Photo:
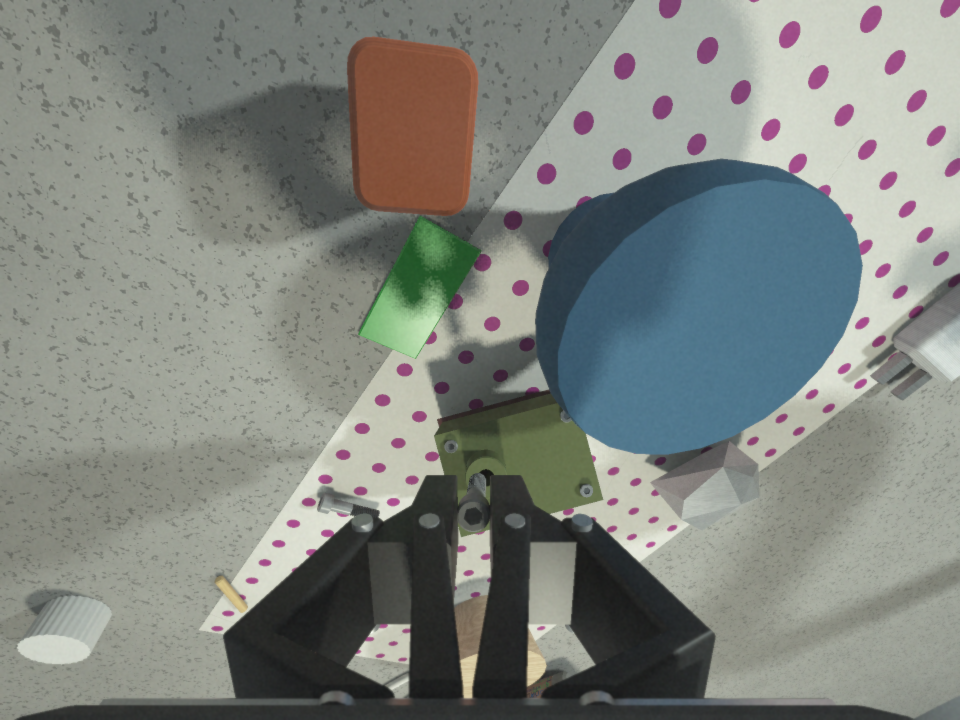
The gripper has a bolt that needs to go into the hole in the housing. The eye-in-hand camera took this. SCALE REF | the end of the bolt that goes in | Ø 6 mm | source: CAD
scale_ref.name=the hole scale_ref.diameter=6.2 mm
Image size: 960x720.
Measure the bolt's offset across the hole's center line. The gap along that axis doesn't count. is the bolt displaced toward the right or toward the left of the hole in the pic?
toward the left
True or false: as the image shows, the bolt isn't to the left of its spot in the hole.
False
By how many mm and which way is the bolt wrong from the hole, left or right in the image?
2.9 mm left
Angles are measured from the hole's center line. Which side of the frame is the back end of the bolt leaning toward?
Left
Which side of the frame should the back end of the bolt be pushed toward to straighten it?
Right
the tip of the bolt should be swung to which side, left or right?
left
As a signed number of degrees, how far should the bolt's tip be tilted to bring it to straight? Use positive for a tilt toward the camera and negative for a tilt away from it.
-2°
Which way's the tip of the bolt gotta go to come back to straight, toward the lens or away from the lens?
Away
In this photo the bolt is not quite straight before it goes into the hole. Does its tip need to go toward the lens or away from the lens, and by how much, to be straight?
Away from the lens, 2°
